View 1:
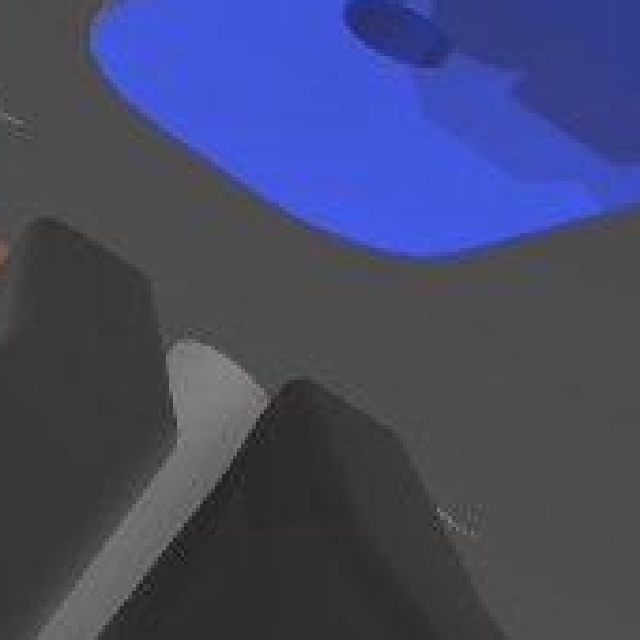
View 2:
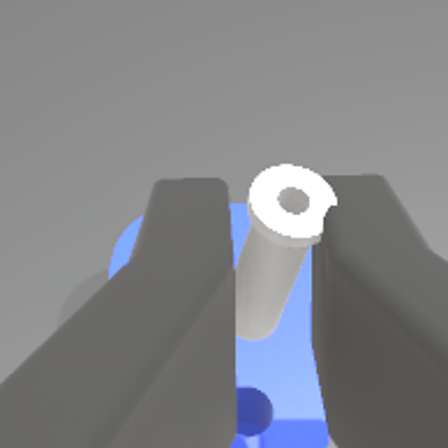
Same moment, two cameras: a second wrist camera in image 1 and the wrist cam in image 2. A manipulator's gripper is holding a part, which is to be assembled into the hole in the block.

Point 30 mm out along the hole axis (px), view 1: [191, 437]
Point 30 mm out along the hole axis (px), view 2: [248, 292]
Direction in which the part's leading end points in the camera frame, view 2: [-0.15, 0.61, 0.78]
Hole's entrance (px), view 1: [397, 32]
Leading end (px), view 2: [249, 315]
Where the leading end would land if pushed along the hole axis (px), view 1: [401, 29]
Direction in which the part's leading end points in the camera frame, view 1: [0.62, -0.73, 0.30]

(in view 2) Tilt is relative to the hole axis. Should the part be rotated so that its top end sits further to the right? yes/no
no

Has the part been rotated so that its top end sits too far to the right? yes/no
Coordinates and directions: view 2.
yes
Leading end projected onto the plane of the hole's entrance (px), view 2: [245, 416]
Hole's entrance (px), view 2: [245, 411]
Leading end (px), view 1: [223, 379]

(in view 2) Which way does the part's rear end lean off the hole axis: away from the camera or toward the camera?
Away

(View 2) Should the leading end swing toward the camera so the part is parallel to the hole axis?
No
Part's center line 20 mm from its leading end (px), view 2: [286, 218]
